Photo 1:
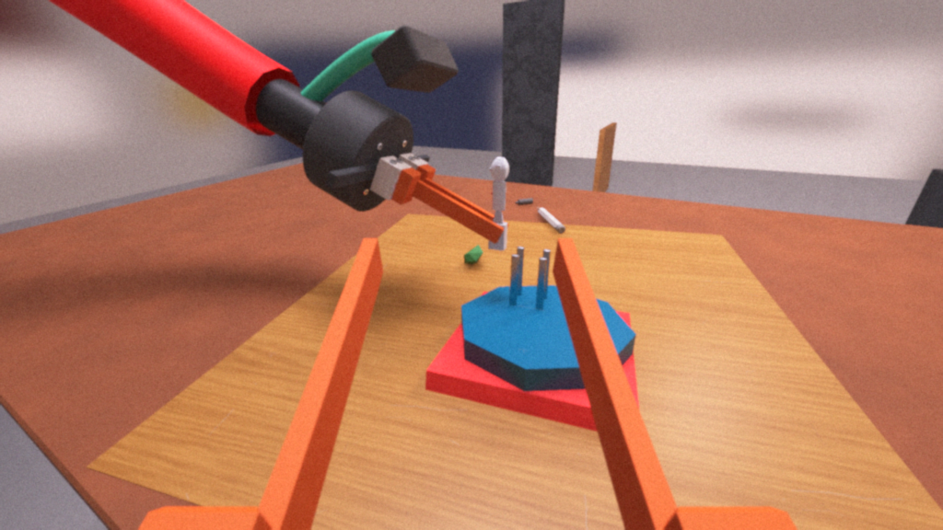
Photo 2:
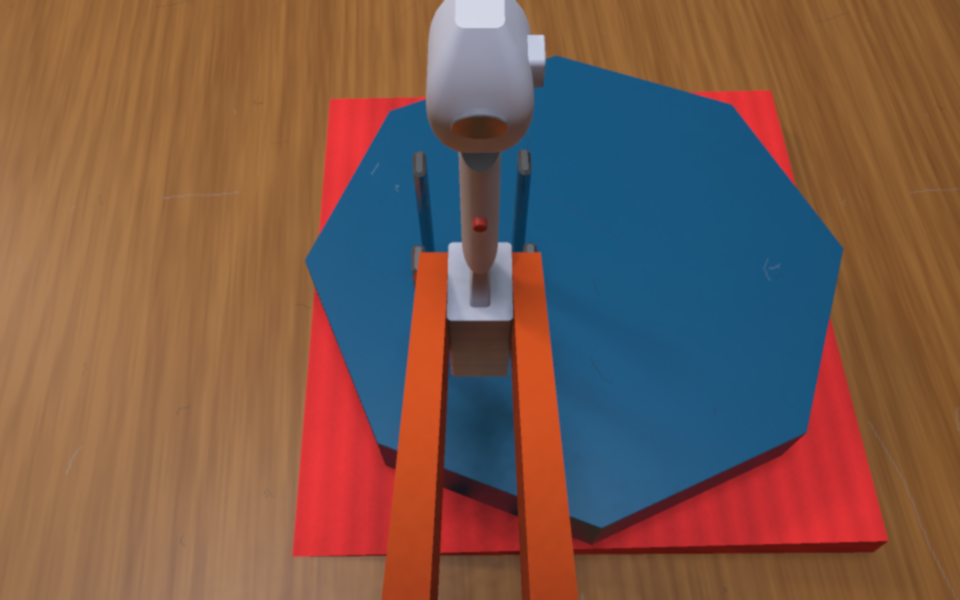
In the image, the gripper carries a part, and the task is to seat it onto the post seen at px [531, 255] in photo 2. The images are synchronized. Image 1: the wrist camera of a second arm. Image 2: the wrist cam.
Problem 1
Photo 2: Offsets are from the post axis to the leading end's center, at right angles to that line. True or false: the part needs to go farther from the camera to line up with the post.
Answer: True
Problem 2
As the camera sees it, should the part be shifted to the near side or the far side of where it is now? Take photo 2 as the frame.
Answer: the far side
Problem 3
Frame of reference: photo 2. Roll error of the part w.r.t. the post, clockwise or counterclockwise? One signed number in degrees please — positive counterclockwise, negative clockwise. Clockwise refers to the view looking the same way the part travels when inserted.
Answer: -1
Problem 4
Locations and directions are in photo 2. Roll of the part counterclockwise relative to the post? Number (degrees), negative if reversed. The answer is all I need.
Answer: -1
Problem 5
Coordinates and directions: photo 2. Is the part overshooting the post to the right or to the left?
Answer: left
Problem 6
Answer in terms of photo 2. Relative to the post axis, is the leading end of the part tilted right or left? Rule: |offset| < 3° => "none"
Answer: none
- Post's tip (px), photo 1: (515, 254)
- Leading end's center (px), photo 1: (497, 248)
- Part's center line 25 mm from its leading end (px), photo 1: (498, 214)
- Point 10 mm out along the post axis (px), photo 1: (515, 240)
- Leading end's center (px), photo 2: (480, 341)
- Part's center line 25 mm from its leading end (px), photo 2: (480, 255)
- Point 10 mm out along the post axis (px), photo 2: (534, 220)
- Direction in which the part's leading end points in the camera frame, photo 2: [0.00, 0.47, 0.88]
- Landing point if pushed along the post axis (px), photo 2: (480, 341)
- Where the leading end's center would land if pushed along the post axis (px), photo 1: (497, 248)
